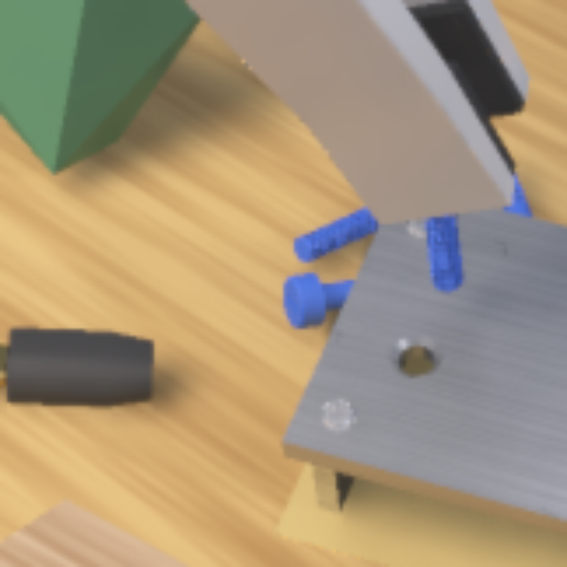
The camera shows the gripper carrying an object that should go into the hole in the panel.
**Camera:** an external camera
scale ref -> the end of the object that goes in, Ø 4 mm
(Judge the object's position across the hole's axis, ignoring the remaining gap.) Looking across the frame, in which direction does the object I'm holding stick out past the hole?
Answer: To the right.
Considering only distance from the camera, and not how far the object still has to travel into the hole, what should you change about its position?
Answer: Move it closer to the camera
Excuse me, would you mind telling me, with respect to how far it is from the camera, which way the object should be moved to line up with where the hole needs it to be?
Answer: Nearer the camera
